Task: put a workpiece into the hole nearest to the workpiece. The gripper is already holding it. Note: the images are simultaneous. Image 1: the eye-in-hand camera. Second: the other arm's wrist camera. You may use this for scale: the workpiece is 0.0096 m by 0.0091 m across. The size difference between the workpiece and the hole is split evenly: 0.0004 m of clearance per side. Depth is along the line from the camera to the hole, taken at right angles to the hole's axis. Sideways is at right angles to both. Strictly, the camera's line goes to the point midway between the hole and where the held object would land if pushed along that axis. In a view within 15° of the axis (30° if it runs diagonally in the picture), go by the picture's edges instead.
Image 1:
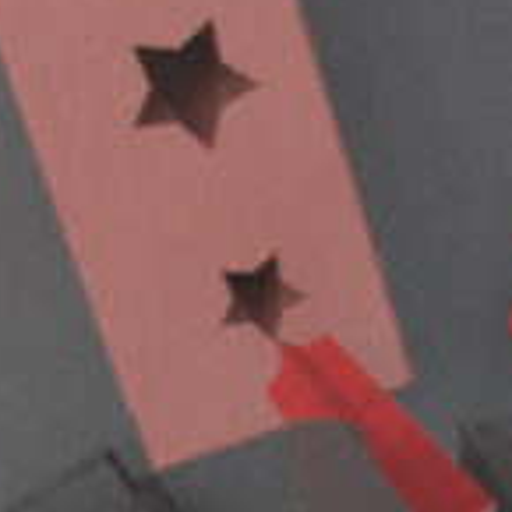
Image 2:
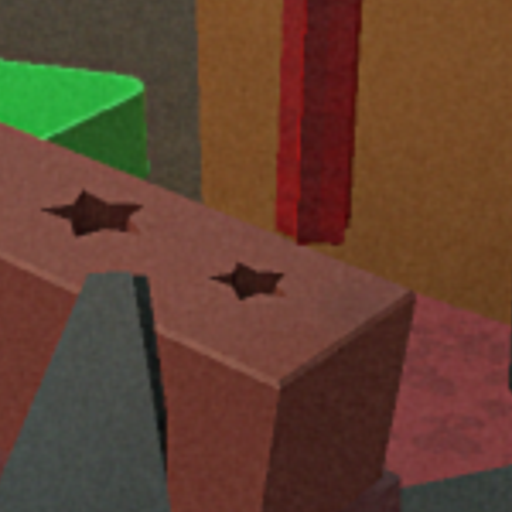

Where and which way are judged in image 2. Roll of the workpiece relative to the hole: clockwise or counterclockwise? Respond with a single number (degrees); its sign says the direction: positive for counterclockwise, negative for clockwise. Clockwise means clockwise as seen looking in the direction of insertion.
-13
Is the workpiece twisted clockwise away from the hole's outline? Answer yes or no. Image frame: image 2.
Yes
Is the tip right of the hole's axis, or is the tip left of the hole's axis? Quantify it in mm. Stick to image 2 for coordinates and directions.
Right, 7.0 mm
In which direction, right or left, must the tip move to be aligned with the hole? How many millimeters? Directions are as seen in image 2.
Left, 7.0 mm
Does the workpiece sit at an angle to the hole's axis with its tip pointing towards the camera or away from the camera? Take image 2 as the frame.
Towards
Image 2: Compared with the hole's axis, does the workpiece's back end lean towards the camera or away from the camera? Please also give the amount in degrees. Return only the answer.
Away, 6°
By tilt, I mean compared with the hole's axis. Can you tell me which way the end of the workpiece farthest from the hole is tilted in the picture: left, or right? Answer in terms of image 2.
Left
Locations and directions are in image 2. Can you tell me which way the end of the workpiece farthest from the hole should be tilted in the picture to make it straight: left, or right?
Right
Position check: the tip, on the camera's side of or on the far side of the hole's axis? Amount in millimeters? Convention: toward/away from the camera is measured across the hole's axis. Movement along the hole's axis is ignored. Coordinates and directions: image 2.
Camera's side, 1.9 mm
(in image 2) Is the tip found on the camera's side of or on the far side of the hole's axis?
Camera's side
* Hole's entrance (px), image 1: [260, 297]
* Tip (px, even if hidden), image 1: [304, 370]
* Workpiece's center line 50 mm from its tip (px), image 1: [392, 480]
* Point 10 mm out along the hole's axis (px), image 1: [272, 323]
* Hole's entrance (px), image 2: [251, 281]
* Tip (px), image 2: [314, 237]
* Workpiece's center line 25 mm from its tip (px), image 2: [323, 40]
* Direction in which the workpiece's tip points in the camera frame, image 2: [0.00, 0.93, 0.37]
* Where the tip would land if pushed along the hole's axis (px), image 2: [305, 296]
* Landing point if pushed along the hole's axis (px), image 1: [293, 347]
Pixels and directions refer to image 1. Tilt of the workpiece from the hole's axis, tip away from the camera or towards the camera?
Away
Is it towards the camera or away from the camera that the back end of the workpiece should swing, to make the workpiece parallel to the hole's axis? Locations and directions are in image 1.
Away
